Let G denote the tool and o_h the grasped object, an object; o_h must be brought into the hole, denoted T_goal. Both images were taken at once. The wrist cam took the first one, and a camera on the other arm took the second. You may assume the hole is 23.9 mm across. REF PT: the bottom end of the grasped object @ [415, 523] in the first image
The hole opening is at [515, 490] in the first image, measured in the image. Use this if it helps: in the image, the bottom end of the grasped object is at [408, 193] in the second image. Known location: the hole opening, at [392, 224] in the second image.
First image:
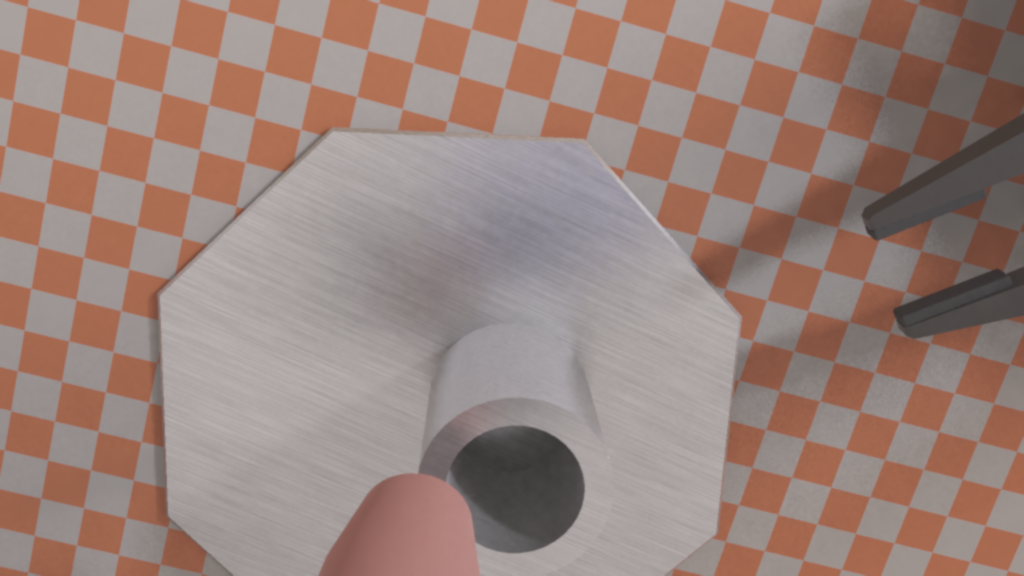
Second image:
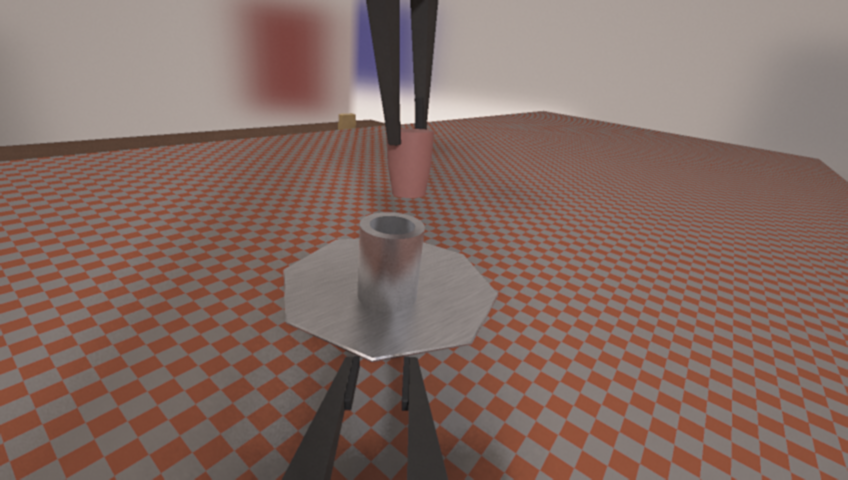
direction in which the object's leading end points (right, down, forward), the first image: [0.04, -0.35, 0.94]
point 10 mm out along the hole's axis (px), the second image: [393, 206]
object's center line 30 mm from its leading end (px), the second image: [409, 137]
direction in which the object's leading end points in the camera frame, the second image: [-0.04, 0.95, 0.32]
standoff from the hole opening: 12.7 mm
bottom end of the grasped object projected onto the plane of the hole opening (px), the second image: [406, 215]
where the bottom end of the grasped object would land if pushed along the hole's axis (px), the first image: [420, 487]
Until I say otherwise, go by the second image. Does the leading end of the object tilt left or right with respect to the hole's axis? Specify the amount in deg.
right, 4°
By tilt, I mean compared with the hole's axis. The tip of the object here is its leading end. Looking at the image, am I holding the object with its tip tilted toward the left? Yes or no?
No
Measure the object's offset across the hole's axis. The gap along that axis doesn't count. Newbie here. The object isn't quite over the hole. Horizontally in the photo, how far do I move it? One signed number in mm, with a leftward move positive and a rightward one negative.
+7.3 mm
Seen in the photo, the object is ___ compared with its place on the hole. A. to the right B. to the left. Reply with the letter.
A
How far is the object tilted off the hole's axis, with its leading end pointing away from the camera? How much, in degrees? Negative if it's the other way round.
-6
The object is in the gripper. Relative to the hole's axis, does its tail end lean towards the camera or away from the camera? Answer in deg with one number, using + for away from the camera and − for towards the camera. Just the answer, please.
6
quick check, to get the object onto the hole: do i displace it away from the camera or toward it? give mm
toward the camera, 14.5 mm
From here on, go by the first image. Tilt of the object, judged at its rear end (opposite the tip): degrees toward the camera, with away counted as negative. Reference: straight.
-6°
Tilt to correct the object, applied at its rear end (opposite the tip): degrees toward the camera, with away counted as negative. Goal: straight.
6°
